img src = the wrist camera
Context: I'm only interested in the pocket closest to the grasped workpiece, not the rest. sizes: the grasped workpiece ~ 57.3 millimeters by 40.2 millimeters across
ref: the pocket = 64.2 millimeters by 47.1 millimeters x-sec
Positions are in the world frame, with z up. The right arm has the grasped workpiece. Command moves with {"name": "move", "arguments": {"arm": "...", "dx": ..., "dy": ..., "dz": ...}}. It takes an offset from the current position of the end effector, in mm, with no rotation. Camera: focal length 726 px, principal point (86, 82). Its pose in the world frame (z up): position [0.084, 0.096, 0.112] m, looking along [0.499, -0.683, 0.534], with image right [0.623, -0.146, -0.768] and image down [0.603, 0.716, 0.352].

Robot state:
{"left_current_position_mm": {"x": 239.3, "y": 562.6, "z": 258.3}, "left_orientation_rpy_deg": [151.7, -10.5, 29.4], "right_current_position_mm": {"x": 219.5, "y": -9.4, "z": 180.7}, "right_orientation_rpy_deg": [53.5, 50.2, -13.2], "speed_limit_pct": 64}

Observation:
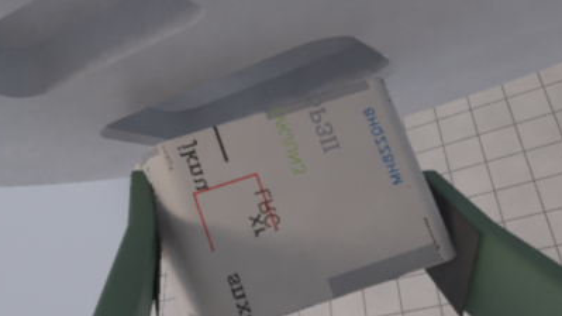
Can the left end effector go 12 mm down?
{"name": "move", "arguments": {"arm": "left", "dx": 0.0, "dy": 0.0, "dz": -12.0}}
